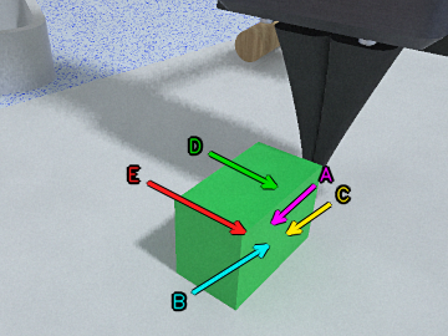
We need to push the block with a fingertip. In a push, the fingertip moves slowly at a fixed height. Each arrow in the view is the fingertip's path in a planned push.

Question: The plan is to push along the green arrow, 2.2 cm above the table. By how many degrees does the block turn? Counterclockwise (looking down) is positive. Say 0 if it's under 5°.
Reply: -32
